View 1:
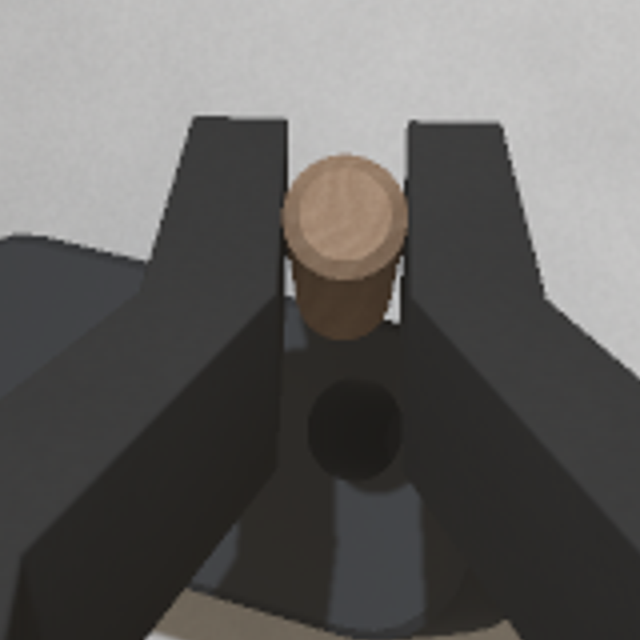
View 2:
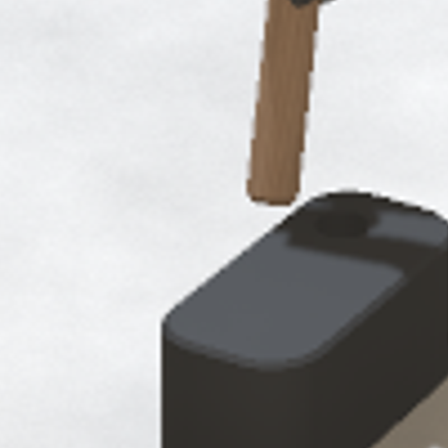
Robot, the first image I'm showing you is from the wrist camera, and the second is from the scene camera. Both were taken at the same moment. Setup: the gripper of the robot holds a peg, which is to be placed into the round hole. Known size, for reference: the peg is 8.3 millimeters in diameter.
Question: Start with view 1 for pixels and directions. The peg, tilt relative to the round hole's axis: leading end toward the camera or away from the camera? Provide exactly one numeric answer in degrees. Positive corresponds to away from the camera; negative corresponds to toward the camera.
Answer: 21

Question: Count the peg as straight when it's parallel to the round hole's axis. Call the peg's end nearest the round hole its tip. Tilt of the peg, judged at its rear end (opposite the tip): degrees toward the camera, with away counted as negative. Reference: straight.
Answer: 21°

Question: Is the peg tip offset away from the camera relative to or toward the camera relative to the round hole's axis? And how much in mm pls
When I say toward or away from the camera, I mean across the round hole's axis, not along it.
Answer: Away, 3 mm

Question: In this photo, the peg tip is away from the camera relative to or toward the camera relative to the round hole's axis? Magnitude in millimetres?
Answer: Away, 3 mm
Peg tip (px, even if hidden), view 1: [343, 293]
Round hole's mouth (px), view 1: [354, 429]
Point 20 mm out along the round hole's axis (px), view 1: [262, 415]
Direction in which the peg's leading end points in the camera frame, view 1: [-0.03, 0.21, 0.98]
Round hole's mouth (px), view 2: [342, 224]
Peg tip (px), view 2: [271, 203]
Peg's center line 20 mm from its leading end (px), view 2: [285, 77]
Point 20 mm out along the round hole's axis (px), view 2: [342, 110]
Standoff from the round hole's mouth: 2 mm
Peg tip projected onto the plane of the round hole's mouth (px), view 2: [271, 216]
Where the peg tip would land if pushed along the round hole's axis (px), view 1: [353, 296]

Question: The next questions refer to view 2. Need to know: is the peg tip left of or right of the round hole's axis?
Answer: Left

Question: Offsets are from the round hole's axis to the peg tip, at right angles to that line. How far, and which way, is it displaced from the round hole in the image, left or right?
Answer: 11 mm left
